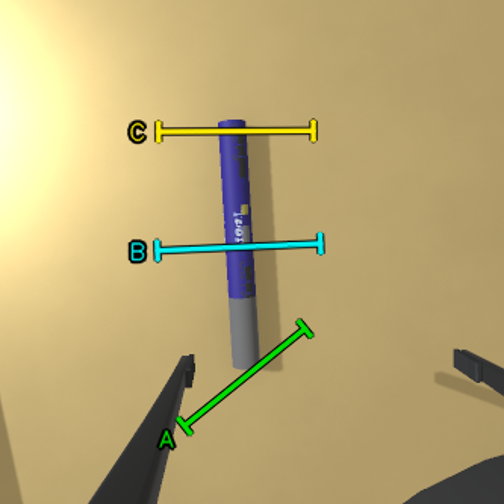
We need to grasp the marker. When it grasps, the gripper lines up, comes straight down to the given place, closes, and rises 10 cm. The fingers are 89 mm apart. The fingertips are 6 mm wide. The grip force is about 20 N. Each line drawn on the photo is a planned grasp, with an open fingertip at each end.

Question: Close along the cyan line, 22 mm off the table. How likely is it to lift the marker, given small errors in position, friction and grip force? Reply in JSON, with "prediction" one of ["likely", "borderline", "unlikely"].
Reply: {"prediction": "unlikely"}
